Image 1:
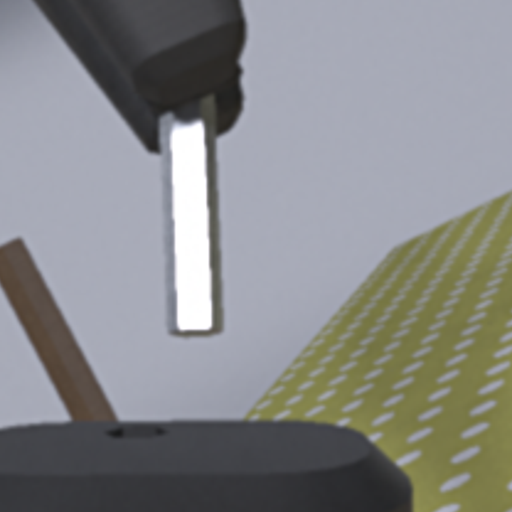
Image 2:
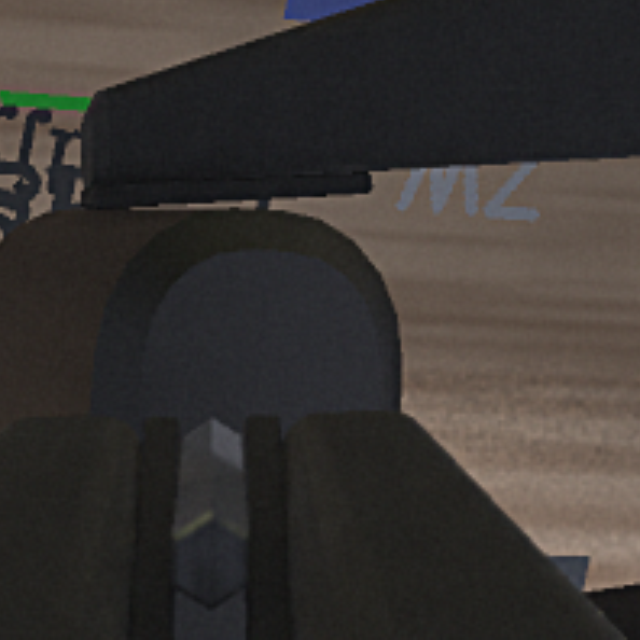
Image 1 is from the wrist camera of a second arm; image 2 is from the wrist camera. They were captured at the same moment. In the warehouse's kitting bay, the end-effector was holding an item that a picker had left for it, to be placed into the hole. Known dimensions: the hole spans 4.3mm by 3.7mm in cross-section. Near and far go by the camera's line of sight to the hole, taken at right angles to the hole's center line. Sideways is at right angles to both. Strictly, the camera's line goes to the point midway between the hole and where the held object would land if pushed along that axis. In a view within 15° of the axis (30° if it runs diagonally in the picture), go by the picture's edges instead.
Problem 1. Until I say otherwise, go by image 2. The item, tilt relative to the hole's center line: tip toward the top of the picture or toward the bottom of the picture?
up
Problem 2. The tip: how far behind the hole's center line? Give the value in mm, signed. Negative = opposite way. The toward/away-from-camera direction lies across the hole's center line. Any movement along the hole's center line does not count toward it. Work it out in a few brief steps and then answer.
Image 2: tip at (211, 453), hole at (194, 516)
Image 1: tip at (195, 334), hole at (136, 432)
Let g be the gap along the axis, d the offset away from image 2's camera, and s the offset downward in image 2
s ≈ -3.2 mm
In image 2 it looks -0.5 mm out along the axis: 0.3 g + 0.95 d + 0.04 s = -0.5
In image 1 it looks 6.0 mm out along the axis: 0.98 g - 0.18 d + 0.1 s = 6.0
Solving: g = 6.0 mm, d = -2.3 mm
Final answer: -2.3
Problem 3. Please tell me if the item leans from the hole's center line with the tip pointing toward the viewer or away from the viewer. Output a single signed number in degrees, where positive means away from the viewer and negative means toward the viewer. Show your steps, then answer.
Tip at (211, 453)
30 mm back along its center line: (211, 558)
If it were straight, that would be at (410, 535)
The difference has a component of 170.5 px toward the viewer
At about 23.29 px/mm, that's 170.5 / 23.29 = 7.3 mm
Its back end leans asin(7.3 / 30) = 14° that way, so its tip points away from the viewer
Final answer: 14
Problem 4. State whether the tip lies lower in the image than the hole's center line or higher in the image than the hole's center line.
higher
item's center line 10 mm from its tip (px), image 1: (189, 180)
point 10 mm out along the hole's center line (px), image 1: (131, 273)
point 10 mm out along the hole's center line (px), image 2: (244, 543)
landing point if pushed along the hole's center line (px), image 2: (183, 441)
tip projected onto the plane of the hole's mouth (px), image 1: (198, 428)
